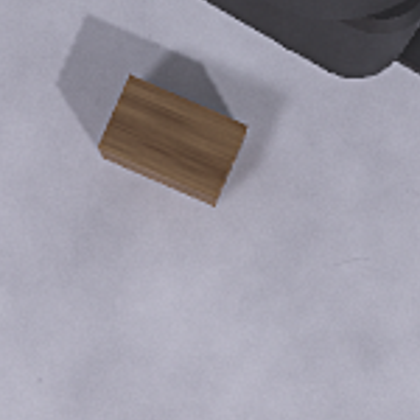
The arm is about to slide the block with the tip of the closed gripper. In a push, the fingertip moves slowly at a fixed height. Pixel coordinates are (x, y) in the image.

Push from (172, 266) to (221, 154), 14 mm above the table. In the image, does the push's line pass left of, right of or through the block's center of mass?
Right of it

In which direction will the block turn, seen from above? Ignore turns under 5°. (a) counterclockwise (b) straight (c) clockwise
a
